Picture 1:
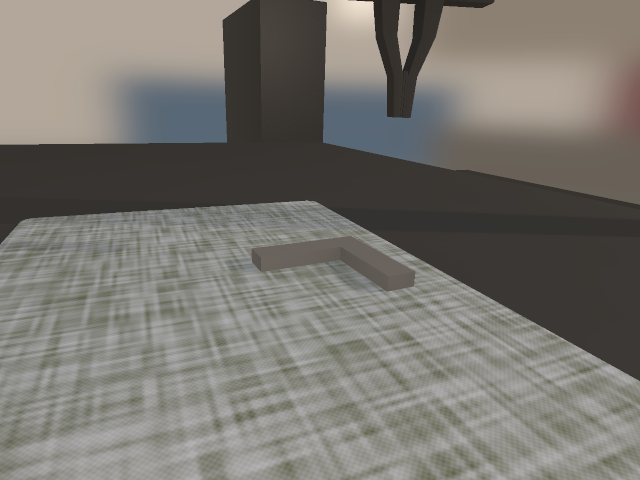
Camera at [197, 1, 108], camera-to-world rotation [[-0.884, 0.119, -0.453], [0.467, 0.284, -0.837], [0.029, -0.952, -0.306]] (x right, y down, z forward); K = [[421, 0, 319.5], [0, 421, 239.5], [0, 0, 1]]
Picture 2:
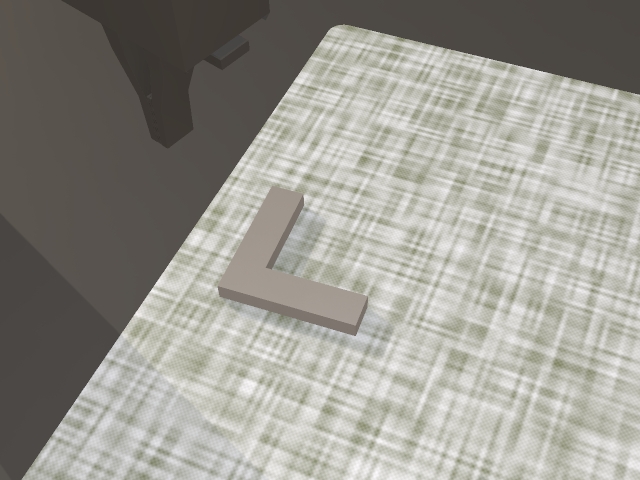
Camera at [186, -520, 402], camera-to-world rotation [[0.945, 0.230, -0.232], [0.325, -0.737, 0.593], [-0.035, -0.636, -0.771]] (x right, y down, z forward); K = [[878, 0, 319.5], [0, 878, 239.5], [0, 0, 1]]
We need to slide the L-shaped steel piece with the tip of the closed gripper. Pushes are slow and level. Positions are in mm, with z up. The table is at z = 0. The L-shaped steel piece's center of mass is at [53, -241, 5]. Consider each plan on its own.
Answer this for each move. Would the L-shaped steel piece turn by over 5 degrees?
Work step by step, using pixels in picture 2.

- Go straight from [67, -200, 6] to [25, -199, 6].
Center of mass: [282, 267]
Path: [329, 220] to [263, 203]
Looking along the push, its line passes 41 mm right of the center of mass.
Pushing on the right turns it counterclockwise.
Answer: Yes.

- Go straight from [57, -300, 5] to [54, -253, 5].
Center of mass: [282, 267]
Path: [249, 354] to [275, 284]
The line of the push goes through the center of mass.
That leaves almost no lever to turn it.
Answer: No.
